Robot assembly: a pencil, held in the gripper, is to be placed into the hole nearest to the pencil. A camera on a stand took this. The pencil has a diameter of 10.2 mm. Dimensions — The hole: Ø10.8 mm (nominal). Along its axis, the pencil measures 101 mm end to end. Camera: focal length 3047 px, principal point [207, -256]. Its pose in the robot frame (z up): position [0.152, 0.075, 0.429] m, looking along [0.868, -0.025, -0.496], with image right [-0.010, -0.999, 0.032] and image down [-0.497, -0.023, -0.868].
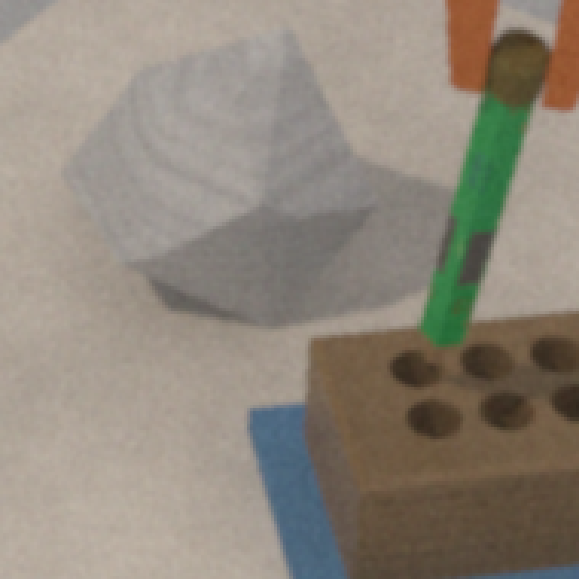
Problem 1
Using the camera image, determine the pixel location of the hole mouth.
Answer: [416, 369]
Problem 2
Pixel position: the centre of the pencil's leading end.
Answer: [432, 368]
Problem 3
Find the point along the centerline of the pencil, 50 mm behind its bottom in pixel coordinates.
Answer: [474, 221]
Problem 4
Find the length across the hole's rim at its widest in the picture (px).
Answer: 56 px
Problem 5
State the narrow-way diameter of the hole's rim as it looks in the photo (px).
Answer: 37 px
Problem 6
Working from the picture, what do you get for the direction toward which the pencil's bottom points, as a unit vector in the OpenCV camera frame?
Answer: [-0.10, 0.68, 0.73]
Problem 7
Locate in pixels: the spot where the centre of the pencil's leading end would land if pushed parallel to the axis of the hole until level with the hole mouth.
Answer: [430, 383]
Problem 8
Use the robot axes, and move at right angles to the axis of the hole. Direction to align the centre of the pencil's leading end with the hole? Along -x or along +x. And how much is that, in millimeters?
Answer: +x, 4.1 mm
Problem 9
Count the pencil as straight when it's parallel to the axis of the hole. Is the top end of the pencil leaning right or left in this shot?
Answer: Right.
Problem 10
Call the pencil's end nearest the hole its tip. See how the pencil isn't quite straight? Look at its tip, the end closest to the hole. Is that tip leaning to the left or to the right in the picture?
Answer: Left
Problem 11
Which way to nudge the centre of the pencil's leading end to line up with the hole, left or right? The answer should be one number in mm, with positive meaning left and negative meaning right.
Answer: 2.9
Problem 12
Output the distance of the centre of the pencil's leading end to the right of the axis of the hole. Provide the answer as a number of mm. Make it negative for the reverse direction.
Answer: 2.9
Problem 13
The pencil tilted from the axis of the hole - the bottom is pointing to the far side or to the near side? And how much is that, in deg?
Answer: Far side, 16.5°
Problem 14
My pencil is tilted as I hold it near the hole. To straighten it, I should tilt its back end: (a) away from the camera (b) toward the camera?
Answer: a
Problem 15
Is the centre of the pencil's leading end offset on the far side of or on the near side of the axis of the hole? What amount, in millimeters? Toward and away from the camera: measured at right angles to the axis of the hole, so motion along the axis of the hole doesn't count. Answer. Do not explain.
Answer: Near side, 3.8 mm
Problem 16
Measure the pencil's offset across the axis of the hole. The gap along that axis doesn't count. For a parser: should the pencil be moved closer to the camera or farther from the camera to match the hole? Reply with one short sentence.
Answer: It should be moved farther from the camera.
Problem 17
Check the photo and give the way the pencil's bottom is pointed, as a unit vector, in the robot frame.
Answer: [0.29, 0.06, -0.95]
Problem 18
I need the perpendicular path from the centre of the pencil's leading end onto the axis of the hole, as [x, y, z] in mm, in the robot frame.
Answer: [4.1, 2.4, 0.0]
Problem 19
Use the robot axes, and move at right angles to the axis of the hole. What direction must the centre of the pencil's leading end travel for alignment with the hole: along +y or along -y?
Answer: +y
